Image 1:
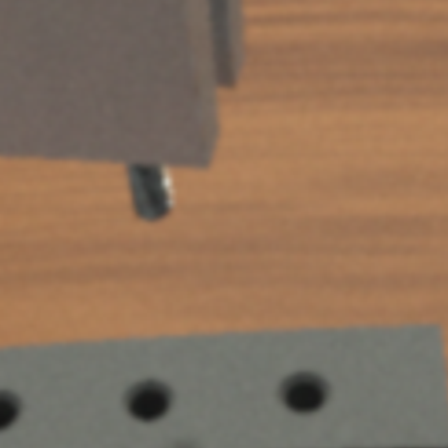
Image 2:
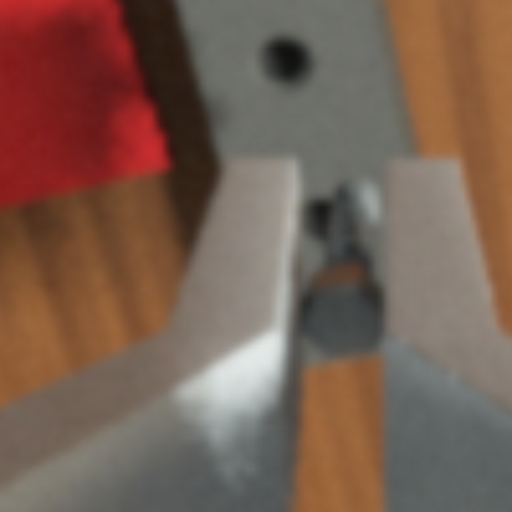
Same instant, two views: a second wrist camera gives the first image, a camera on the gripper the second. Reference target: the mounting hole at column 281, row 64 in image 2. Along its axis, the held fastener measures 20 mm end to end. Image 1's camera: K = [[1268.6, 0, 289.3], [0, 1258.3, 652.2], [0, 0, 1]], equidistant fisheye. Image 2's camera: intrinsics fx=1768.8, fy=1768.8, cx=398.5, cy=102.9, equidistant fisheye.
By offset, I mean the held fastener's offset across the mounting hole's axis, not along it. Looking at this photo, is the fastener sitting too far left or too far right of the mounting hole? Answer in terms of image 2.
It's sitting too far right.
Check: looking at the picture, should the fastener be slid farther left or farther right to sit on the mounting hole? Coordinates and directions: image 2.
Farther left
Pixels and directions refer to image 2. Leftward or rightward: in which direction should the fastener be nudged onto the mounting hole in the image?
Leftward
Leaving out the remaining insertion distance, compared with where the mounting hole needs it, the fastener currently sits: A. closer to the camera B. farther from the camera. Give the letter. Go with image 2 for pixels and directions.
B
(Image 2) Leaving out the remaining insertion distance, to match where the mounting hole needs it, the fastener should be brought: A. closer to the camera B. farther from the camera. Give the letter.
A
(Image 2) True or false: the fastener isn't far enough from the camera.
False
